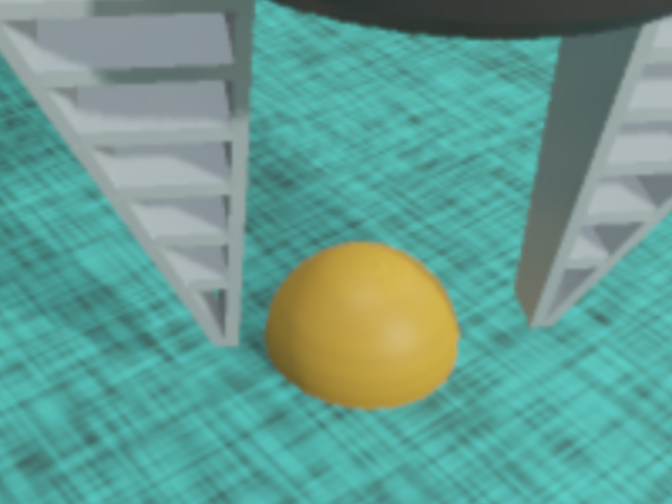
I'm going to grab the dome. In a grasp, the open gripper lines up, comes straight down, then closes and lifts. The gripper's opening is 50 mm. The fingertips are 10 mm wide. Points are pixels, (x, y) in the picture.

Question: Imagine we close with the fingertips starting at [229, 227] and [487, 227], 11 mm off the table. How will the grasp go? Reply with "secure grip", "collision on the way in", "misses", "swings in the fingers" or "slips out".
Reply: misses
